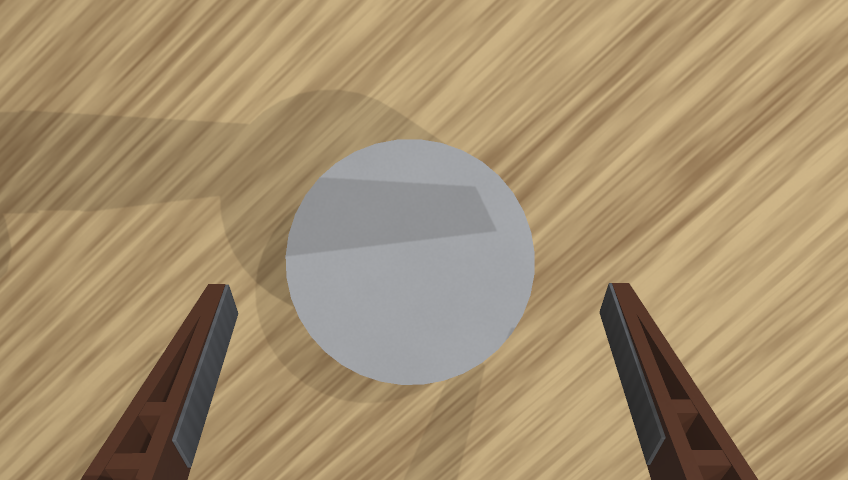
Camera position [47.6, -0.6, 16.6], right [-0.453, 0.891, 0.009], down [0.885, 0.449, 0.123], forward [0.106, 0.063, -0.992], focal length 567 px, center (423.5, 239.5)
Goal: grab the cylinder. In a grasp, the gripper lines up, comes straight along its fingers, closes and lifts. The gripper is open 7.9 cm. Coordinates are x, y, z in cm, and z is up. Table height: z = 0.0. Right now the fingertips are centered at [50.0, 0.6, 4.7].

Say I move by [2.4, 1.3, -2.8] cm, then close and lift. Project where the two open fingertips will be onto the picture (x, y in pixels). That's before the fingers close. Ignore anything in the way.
[273, 374] and [567, 373]

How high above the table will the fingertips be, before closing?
1.9 cm

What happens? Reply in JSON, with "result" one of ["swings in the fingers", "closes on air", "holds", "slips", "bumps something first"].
{"result": "slips"}

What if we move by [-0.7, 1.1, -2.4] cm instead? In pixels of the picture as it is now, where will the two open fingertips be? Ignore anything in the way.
[314, 271] and [623, 270]

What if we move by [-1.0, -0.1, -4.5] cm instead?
[294, 232] and [566, 232]

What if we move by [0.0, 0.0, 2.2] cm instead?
[193, 327] and [643, 325]

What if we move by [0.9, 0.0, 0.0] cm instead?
[215, 336] and [582, 335]

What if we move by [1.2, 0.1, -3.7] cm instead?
[261, 309] and [542, 308]
